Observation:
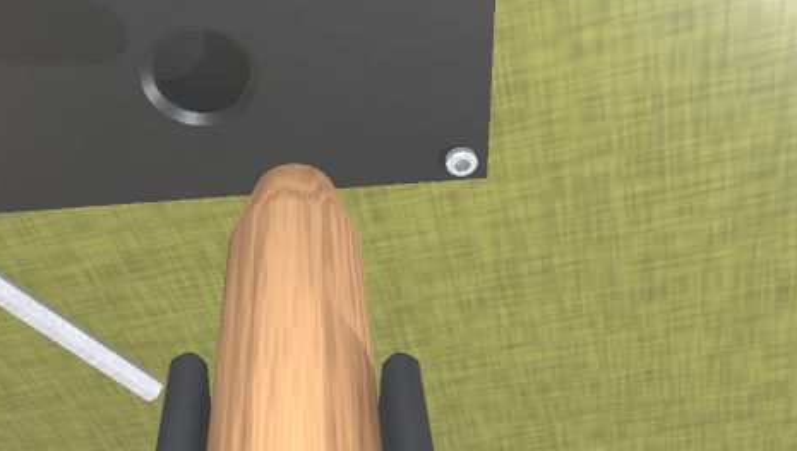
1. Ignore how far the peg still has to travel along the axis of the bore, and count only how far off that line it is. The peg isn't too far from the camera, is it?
No, it isn't.

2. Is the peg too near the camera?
Yes

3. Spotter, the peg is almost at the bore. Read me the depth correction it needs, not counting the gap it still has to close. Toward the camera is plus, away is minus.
-2.6 mm

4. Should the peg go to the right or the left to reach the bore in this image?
The left
